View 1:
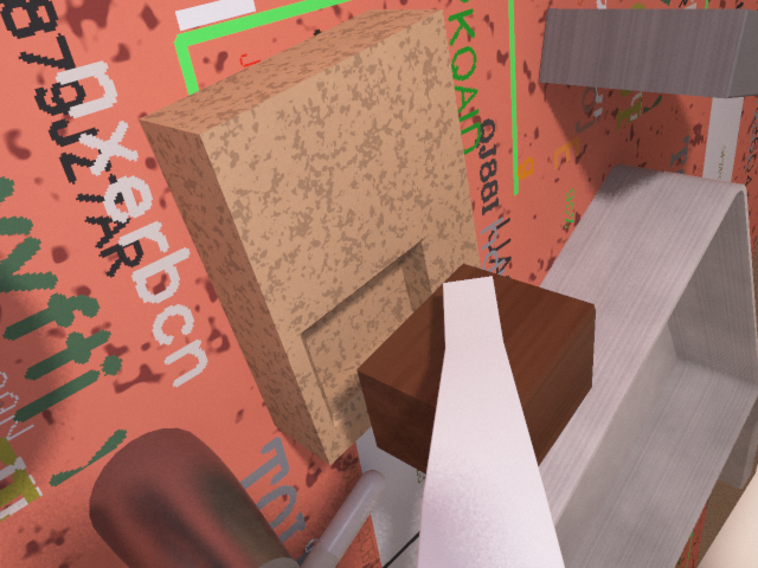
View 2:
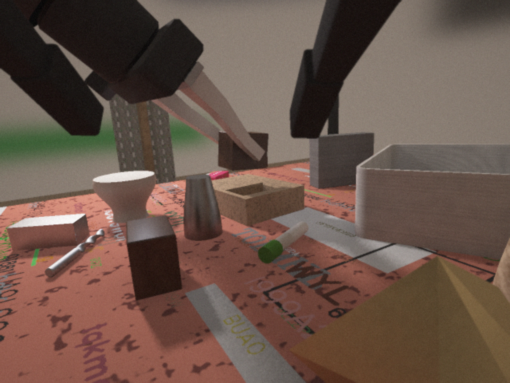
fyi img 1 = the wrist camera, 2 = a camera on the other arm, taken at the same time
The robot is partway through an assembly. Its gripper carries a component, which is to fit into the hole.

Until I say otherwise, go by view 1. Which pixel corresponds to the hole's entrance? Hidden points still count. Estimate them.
(382, 329)

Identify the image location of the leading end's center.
(418, 352)

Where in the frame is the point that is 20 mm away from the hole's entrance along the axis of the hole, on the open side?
(438, 355)

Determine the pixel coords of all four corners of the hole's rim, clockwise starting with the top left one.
(307, 335), (426, 242), (442, 323), (337, 418)

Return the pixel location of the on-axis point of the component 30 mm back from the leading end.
(532, 400)

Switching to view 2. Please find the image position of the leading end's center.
(242, 167)

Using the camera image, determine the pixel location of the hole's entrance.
(254, 188)

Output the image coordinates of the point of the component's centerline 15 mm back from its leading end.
(243, 152)

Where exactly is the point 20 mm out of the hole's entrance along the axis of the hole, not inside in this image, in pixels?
(253, 168)

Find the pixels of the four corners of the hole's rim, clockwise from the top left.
(227, 190), (262, 182), (280, 186), (244, 195)

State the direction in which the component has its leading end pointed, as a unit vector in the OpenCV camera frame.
[-0.06, 0.97, 0.23]

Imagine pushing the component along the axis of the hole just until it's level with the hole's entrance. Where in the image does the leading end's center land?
(243, 188)

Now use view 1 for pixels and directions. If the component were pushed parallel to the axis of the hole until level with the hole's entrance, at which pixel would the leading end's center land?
(357, 323)

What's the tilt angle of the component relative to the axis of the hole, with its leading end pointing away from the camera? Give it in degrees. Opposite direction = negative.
-5.8

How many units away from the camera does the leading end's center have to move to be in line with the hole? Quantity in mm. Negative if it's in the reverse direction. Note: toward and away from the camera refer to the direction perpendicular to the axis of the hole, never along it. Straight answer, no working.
+11

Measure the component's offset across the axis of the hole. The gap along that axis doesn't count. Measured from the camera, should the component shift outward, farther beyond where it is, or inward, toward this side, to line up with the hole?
Outward

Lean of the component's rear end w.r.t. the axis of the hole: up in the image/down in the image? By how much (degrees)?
Up, 2.0°

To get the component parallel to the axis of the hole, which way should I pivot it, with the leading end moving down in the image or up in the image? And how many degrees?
Up, 2.0°

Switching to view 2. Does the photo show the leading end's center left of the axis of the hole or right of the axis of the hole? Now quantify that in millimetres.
Left, 11 mm

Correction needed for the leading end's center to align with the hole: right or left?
Right
